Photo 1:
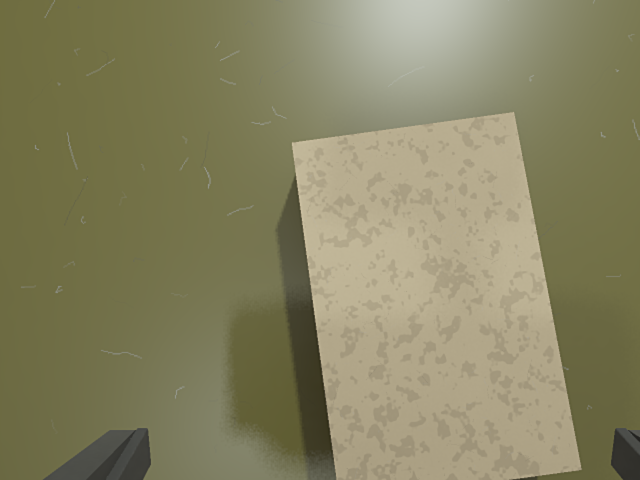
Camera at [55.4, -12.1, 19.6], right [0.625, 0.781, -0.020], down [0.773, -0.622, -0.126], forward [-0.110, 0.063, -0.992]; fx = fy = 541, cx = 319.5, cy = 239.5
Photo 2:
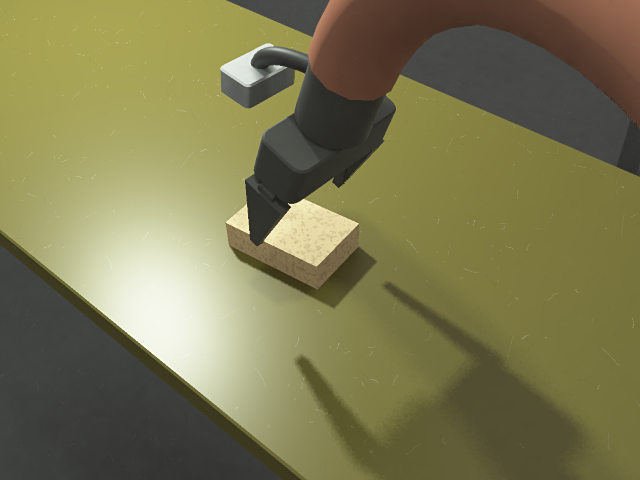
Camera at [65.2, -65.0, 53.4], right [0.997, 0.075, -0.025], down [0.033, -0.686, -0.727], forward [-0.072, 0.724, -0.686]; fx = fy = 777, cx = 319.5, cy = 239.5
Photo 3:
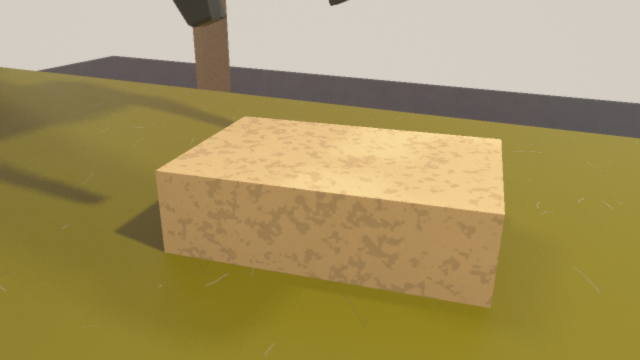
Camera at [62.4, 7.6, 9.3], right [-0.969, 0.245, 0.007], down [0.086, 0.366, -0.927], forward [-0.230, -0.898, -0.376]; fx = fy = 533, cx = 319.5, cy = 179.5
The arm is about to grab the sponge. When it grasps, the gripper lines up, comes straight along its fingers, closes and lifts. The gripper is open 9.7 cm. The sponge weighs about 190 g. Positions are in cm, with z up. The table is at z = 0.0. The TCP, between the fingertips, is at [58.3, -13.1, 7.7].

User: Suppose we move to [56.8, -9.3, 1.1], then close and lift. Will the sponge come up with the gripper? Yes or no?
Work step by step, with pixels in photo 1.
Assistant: Open fingertips: [279, 288] and [566, 287]
Their height above the table: 1.1 cm
Way in: clear.
The fingers overlap it by 2.2 cm from their tips.
Width at the pads: 7.2 cm
Once gripped, the pads press on it about 5° from head-on.
Weight: about 190 g
Center of mass: [422, 300]
The pads can hold that.
Answer: Yes

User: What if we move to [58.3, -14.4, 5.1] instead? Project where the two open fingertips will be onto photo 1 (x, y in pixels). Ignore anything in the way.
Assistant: [142, 451] and [522, 451]

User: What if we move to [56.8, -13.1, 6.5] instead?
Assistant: [129, 380] and [540, 380]

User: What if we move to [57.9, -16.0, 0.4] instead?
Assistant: [147, 434] and [430, 435]
